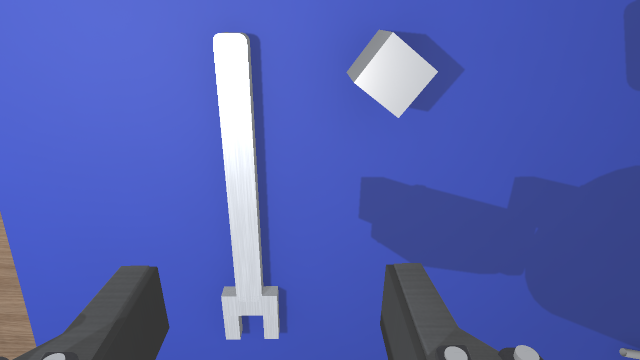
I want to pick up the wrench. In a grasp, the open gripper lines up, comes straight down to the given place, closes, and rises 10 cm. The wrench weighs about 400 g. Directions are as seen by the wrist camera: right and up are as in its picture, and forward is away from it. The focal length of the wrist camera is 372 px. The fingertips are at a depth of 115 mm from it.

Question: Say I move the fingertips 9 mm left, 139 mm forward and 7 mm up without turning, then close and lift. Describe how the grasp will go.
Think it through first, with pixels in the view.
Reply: Open fingertips: (237, 222) and (335, 221)
Their height above the table: 6 mm
Way in: a finger hits the wrench at (234, 240).
Answer: A finger hits the wrench on the way in.
